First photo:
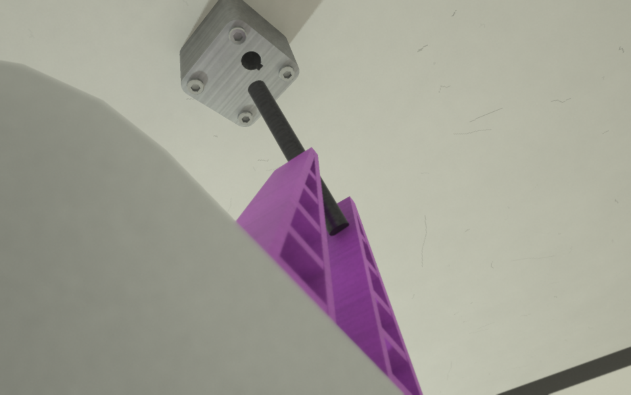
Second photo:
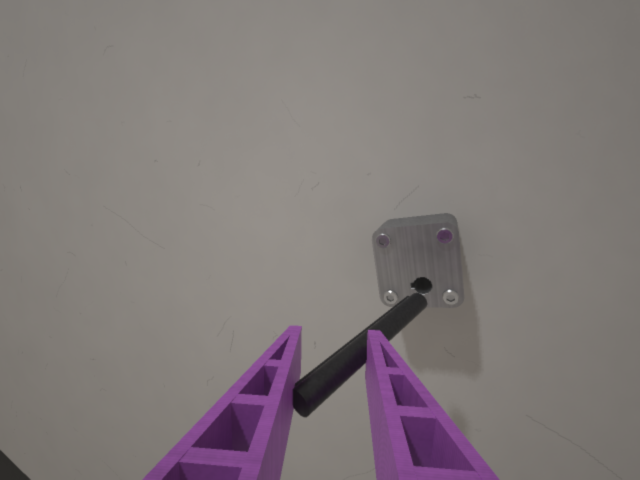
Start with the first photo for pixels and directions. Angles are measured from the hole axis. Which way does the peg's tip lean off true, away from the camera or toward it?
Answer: Toward
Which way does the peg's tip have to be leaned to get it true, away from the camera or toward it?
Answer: Away
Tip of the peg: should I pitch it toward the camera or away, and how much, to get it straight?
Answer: Away, 16.8°
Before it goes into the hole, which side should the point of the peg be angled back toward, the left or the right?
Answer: It should be angled back toward the right.
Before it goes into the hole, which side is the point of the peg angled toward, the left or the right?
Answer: It's angled toward the left.
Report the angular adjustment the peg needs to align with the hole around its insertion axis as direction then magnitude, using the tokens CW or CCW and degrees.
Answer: CCW 11.3
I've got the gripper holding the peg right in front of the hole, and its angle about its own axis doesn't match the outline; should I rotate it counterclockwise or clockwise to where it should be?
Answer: Rotate it 11.3° counterclockwise.
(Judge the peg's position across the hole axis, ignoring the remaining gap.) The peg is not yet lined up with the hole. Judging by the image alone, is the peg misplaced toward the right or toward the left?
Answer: Toward the left
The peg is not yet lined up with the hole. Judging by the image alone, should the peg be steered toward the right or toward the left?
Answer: Toward the right
